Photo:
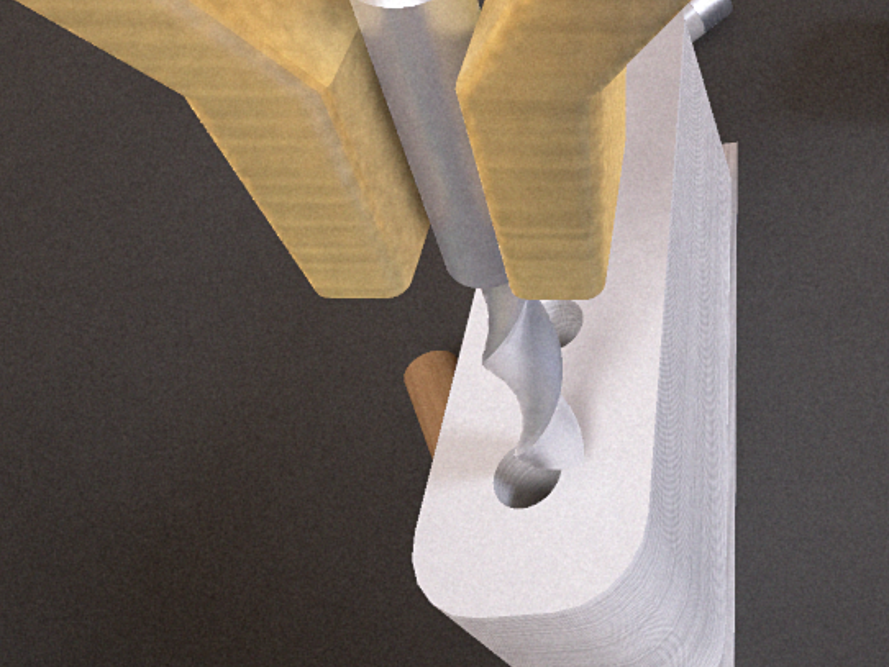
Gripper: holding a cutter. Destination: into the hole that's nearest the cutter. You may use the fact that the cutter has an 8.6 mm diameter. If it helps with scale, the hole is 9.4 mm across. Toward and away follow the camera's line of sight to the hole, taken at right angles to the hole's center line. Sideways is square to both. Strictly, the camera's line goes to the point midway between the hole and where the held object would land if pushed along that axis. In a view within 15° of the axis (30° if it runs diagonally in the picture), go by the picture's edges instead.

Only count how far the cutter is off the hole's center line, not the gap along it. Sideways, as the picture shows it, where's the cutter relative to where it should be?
Too far right
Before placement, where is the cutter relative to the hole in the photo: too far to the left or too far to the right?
It's too far to the right.
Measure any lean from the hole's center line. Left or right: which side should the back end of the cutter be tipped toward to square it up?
Left
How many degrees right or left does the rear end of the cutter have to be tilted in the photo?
9° left.
